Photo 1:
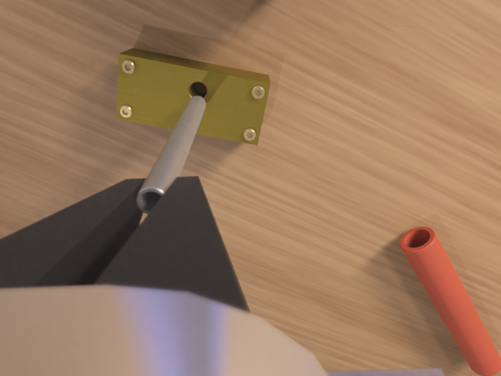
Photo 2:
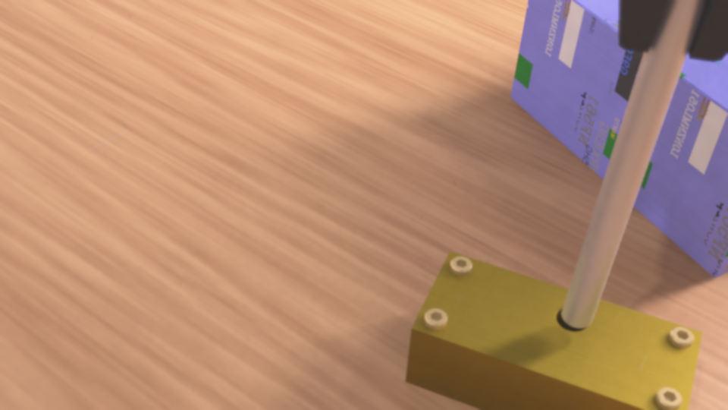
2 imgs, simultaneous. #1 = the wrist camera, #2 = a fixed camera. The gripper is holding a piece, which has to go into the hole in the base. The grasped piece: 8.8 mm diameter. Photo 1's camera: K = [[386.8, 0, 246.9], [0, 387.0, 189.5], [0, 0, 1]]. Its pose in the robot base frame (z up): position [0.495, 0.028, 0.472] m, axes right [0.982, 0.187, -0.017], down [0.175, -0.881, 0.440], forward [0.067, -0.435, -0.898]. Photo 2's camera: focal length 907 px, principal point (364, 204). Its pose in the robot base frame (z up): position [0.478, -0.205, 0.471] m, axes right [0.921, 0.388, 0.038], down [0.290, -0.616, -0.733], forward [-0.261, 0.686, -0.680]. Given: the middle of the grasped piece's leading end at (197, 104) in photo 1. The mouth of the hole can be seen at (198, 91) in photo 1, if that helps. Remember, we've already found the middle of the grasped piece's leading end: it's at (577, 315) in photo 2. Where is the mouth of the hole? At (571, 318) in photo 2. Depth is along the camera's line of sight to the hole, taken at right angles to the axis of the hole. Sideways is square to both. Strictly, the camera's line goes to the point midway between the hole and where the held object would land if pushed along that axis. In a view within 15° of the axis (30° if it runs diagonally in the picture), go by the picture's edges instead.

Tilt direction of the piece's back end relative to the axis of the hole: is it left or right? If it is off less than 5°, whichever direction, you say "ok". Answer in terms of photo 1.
ok
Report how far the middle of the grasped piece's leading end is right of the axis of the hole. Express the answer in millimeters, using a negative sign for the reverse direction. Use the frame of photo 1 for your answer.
0.3
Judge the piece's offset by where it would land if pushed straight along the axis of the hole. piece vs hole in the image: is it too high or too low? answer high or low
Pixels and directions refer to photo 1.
low
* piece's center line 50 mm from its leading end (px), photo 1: (182, 135)
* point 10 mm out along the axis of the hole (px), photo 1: (195, 95)
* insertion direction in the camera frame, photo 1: [0.02, -0.44, 0.90]
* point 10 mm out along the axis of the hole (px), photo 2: (578, 295)
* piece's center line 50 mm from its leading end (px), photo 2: (620, 185)
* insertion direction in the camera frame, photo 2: [-0.04, 0.73, 0.68]
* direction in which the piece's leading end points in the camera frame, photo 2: [-0.06, 0.73, 0.69]
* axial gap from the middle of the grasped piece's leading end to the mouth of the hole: 7.1 mm
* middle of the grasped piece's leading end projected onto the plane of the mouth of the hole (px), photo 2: (572, 331)
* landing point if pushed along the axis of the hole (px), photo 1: (199, 101)
